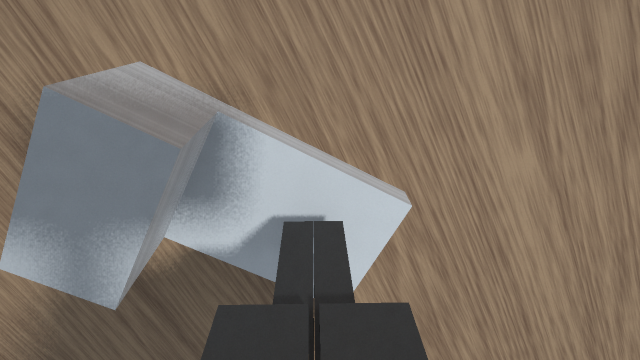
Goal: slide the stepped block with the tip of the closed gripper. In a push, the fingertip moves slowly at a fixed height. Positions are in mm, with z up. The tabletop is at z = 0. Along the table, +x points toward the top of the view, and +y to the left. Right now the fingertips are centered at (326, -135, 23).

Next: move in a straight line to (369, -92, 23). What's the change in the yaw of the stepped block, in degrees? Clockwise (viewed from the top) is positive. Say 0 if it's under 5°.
-28
